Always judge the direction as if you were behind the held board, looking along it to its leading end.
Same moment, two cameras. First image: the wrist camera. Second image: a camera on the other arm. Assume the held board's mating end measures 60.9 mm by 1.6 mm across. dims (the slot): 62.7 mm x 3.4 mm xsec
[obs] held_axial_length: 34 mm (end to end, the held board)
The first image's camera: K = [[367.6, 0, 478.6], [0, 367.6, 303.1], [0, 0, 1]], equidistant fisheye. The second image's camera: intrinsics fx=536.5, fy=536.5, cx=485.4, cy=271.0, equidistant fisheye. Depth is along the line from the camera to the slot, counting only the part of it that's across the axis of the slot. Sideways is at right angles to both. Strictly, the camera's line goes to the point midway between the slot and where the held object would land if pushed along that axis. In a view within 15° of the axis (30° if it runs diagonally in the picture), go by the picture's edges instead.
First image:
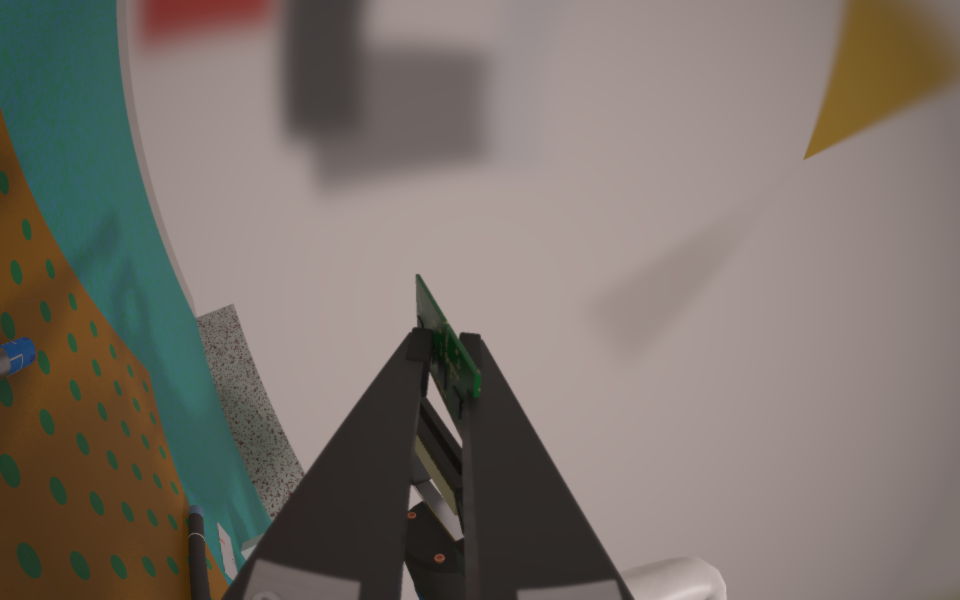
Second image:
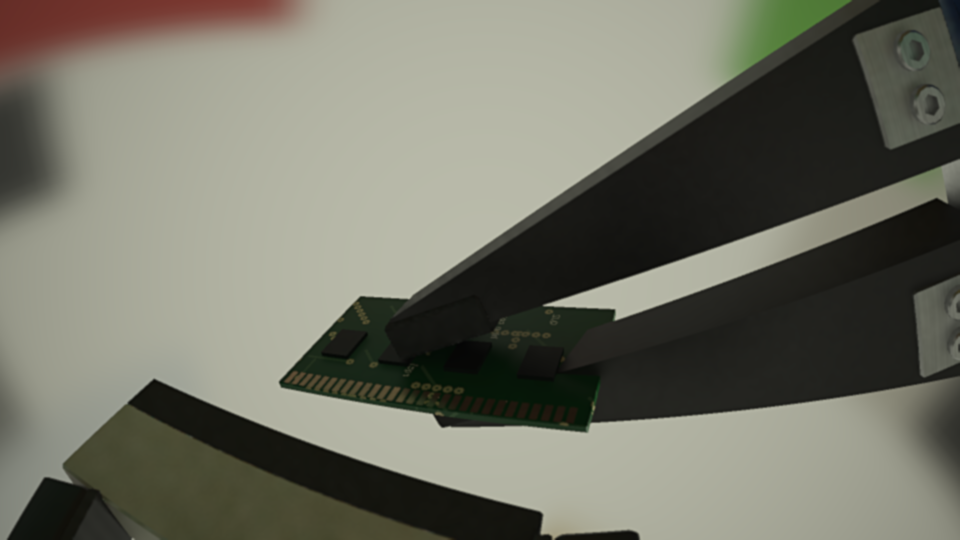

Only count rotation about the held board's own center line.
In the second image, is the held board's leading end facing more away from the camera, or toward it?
toward

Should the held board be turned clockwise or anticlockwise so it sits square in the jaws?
clockwise
